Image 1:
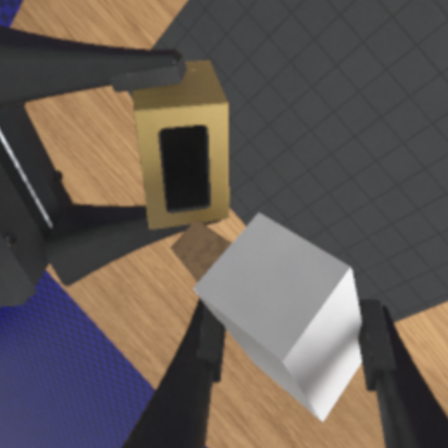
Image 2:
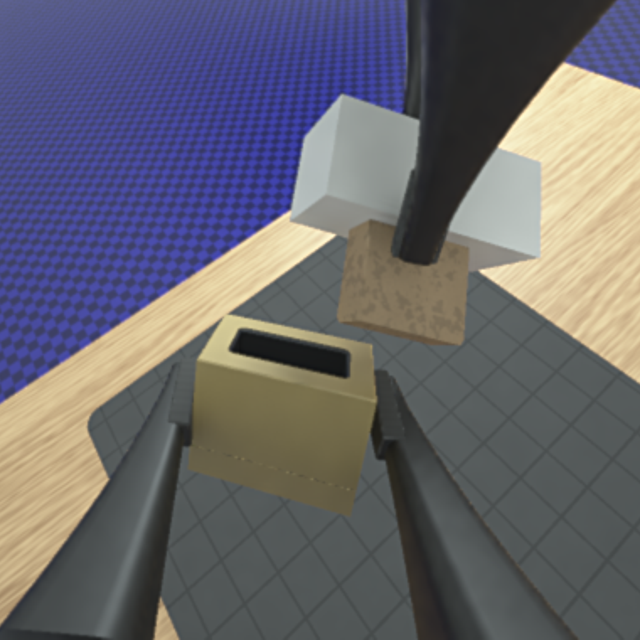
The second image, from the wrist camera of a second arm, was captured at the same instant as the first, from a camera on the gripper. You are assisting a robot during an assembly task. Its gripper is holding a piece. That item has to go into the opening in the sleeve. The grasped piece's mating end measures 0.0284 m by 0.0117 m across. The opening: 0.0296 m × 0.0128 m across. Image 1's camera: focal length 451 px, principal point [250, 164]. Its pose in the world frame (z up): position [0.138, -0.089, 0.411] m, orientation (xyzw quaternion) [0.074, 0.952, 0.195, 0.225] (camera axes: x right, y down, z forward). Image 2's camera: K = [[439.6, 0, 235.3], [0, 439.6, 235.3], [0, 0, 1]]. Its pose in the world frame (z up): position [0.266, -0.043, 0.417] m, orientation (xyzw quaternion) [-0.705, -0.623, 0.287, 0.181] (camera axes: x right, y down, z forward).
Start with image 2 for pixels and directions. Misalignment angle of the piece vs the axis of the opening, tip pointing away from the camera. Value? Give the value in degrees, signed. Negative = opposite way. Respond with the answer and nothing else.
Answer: -33.6
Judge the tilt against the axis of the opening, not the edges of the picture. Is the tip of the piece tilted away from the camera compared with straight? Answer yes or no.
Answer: no
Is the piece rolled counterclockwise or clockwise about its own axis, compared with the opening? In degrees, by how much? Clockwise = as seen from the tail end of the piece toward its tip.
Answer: 22.8° counterclockwise
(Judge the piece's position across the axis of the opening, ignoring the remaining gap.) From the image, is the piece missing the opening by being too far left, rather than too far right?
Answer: No
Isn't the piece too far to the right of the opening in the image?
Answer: Yes
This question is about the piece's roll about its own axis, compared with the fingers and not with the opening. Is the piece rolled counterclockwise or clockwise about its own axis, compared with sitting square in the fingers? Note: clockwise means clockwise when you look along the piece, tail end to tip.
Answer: Counterclockwise
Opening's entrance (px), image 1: [186, 171]
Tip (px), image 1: [198, 255]
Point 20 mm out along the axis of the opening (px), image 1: [194, 212]
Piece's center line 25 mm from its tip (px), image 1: [256, 298]
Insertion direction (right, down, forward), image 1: [-0.23, -0.54, 0.81]
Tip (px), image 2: [398, 333]
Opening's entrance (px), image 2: [290, 350]
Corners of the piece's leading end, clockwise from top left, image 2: [338, 322], [359, 320], [461, 345], [431, 345]
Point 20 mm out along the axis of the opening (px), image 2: [300, 281]
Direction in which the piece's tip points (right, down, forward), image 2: [-0.20, 0.94, -0.27]
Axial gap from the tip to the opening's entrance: 10 mm
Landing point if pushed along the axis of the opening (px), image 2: [389, 370]
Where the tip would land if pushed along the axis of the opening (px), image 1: [194, 233]
